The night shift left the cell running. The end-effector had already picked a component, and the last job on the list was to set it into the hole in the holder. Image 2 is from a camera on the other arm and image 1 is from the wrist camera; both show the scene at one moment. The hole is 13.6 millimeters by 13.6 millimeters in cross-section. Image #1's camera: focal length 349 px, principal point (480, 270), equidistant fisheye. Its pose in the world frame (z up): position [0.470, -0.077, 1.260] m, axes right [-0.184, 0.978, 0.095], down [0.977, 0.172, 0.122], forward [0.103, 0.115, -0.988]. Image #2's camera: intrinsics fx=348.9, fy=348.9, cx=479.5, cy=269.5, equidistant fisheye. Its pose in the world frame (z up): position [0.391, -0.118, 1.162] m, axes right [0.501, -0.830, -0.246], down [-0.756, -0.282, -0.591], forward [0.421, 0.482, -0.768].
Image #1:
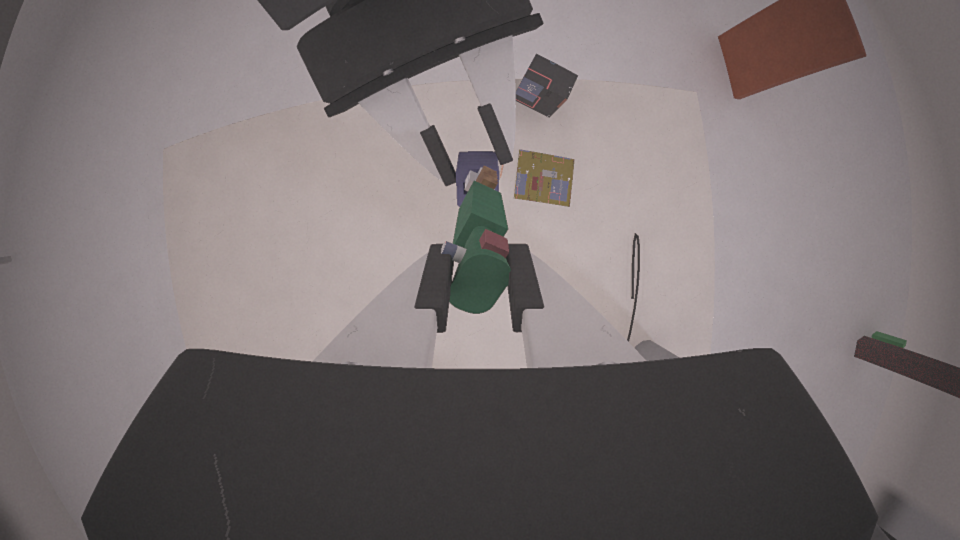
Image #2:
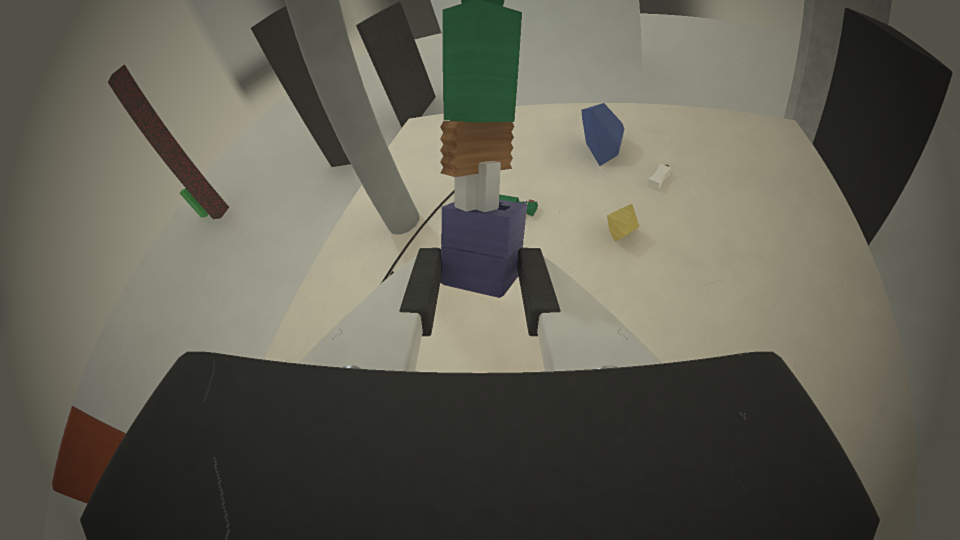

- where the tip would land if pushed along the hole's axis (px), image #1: (479, 179)

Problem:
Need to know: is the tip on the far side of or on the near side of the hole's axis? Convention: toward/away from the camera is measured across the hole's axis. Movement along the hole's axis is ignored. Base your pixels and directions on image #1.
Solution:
near side

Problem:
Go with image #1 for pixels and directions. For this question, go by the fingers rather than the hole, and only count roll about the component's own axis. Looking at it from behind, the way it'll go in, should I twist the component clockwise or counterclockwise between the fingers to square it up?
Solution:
counterclockwise

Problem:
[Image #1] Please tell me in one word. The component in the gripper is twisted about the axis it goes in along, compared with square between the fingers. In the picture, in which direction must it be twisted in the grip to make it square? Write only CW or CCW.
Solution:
CCW
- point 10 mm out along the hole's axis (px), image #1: (477, 198)

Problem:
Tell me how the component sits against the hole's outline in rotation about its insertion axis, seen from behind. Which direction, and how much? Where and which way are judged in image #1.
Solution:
Clockwise, 26 degrees

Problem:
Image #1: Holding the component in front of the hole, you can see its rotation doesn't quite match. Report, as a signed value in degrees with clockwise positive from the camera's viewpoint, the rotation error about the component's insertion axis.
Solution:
+26 degrees
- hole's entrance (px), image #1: (477, 188)
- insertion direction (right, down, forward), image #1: [0.00, -0.65, 0.76]
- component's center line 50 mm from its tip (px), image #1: (479, 232)
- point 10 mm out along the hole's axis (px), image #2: (488, 171)

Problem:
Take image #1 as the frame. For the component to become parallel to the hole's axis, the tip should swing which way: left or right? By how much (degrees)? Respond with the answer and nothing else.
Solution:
0°
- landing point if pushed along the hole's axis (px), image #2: (476, 207)

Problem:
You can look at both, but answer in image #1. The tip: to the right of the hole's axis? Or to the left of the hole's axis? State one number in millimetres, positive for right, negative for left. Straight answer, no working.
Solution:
+1.1

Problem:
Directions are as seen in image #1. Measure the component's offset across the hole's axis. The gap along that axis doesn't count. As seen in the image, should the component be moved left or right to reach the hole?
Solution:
Left
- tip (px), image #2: (476, 205)
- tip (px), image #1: (479, 179)
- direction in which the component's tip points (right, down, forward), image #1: [0.00, -0.59, 0.81]
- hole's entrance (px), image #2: (486, 205)

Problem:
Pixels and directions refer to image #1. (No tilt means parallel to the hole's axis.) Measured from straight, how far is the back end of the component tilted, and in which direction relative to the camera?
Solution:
5°, toward the camera

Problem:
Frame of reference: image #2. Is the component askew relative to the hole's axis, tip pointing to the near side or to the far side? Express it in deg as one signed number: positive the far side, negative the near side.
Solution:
+4
